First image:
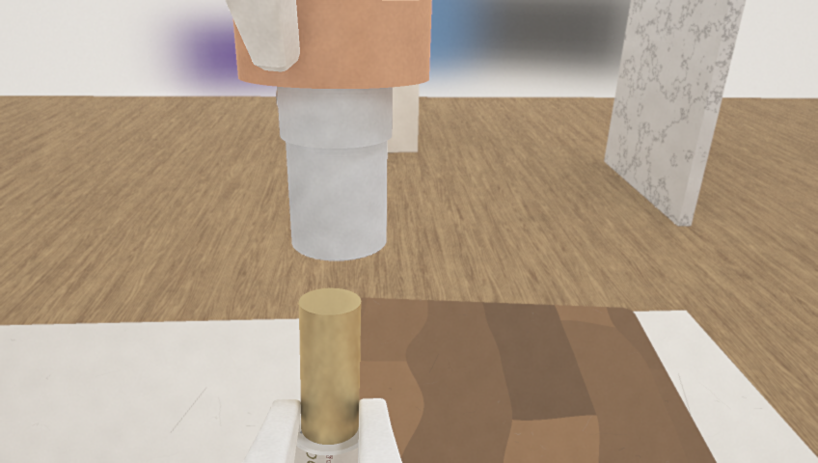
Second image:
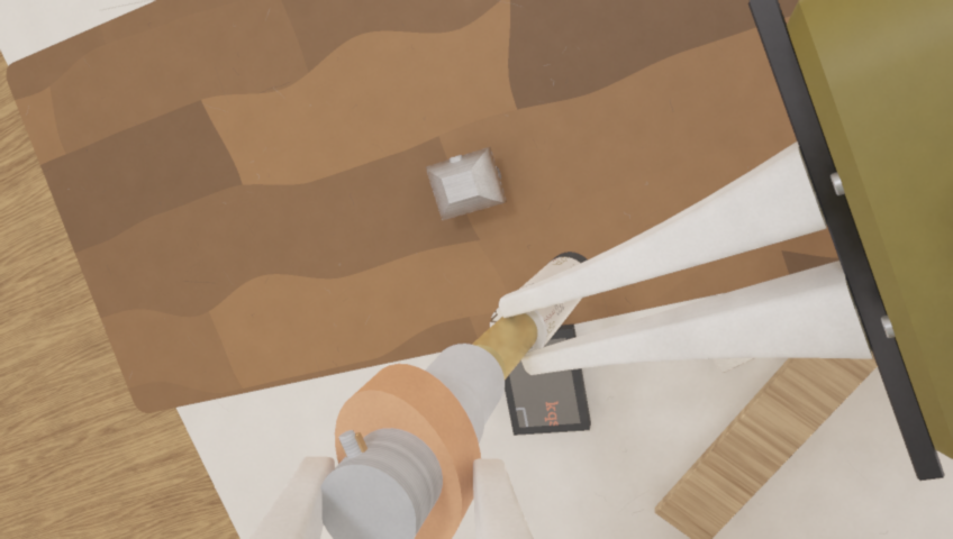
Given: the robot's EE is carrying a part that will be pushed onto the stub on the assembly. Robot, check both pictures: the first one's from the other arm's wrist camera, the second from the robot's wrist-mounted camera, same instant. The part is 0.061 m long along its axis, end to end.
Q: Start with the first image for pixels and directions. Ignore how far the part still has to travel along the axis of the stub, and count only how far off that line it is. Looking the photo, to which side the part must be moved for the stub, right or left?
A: Left

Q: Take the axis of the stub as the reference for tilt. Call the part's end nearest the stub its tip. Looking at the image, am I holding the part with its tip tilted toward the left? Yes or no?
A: No

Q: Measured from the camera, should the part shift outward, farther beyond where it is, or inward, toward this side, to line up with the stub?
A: Outward

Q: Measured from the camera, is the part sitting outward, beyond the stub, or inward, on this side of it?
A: Inward

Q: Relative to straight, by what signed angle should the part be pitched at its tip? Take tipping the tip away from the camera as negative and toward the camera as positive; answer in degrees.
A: +4°

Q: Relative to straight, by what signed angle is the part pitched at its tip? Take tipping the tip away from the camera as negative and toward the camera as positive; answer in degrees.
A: -4°
